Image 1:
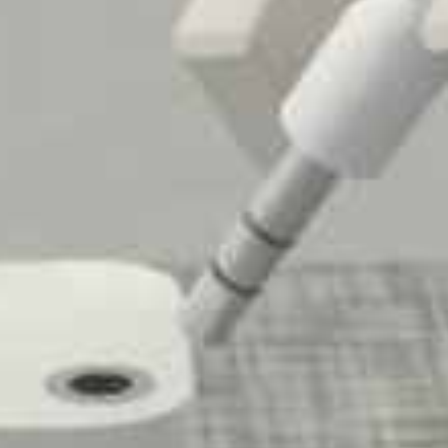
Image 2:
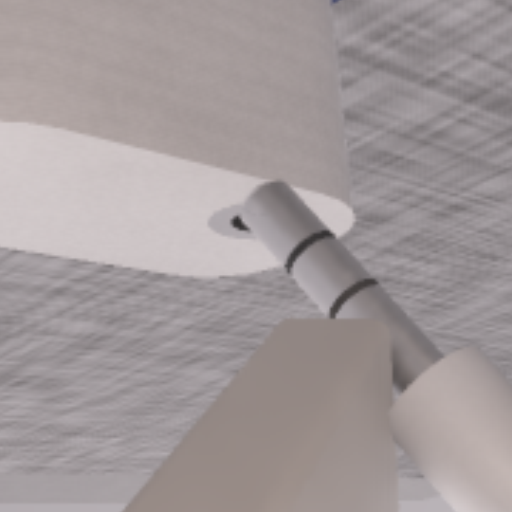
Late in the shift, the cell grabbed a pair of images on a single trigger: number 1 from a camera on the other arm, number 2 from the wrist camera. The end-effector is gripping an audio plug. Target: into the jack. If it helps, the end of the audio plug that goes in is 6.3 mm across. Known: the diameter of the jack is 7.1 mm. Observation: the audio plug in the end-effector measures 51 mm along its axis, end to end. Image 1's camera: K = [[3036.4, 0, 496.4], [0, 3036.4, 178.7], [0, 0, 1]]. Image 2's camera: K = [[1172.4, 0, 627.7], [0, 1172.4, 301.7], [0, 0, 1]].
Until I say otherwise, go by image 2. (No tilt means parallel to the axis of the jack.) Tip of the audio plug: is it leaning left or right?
Left.
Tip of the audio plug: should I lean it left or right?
Right.
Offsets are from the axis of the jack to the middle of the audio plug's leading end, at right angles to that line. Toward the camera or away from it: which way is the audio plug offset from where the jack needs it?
Toward
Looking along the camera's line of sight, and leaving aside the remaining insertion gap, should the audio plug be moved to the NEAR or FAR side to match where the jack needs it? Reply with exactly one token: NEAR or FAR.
FAR
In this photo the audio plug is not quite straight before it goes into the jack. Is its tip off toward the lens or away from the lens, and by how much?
Away from the lens, 13°
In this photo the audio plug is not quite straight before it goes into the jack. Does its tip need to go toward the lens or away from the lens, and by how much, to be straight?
Toward the lens, 13°
